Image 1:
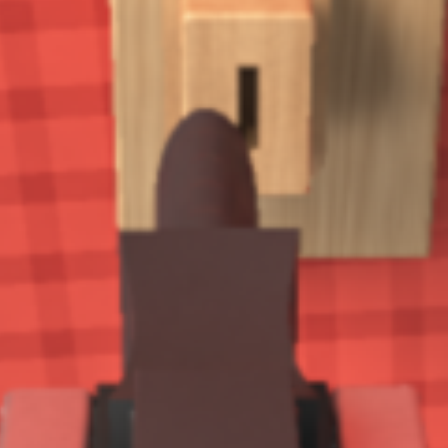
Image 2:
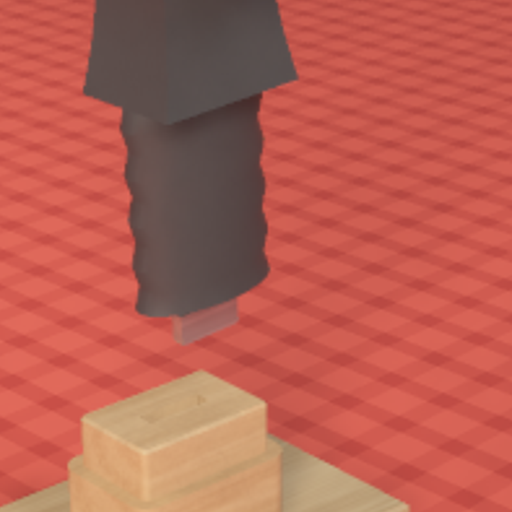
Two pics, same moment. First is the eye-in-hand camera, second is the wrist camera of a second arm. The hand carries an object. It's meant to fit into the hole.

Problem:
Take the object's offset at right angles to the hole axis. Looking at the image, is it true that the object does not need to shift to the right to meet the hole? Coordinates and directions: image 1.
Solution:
No
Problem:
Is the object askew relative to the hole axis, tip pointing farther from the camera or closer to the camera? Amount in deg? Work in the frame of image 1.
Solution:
farther, 3.2°
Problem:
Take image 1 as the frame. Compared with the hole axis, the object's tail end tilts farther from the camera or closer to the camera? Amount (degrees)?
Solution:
closer, 3.2°
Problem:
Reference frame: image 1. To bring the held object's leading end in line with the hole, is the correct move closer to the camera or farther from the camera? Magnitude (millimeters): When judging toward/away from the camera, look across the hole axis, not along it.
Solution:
closer, 1.6 mm
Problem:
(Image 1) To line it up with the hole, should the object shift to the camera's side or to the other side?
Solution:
the camera's side
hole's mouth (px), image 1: [247, 108]
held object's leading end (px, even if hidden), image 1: [205, 177]
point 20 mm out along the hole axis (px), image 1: [253, 201]
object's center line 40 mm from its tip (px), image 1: [210, 378]
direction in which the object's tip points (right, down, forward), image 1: [-0.03, -0.55, 0.84]
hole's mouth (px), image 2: [174, 408]
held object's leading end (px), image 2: [206, 332]
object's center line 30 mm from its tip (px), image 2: [191, 99]
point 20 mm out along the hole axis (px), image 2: [170, 263]
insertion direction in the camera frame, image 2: [0.01, 0.87, 0.49]
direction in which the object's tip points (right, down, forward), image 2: [0.06, 0.85, 0.52]
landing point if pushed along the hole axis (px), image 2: [207, 416]
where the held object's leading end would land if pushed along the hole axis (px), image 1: [204, 123]
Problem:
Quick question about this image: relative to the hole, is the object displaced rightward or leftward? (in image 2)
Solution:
It's displaced rightward.
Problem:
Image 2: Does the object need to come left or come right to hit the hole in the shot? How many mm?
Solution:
Left, 4.2 mm
